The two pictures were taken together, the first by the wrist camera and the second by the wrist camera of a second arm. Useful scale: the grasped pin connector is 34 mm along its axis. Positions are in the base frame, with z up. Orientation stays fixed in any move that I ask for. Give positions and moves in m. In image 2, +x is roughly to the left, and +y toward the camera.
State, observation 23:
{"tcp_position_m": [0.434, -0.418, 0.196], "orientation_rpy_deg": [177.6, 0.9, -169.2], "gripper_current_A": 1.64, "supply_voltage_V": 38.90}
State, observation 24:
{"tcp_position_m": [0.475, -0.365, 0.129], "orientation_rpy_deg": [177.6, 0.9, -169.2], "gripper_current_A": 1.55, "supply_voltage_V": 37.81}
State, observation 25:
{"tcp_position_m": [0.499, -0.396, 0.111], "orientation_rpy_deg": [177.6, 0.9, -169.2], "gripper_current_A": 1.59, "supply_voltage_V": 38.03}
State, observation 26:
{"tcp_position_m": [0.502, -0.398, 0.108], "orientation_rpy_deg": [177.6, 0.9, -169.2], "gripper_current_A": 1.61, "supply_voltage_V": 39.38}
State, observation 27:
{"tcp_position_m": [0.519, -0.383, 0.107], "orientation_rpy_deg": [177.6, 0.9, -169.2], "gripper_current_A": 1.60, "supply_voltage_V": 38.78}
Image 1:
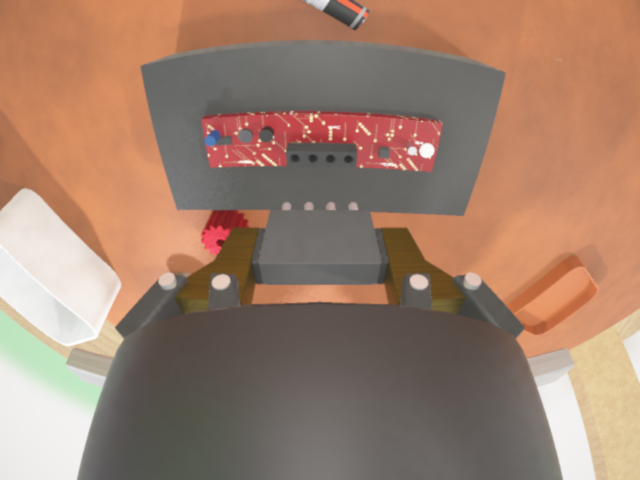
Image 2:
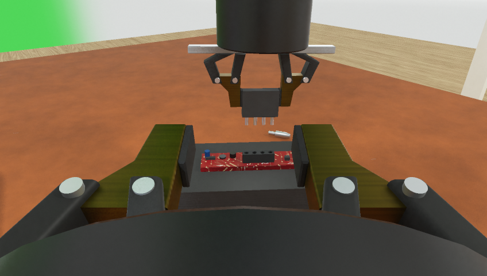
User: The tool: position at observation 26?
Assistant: [0.502, -0.398, 0.108]
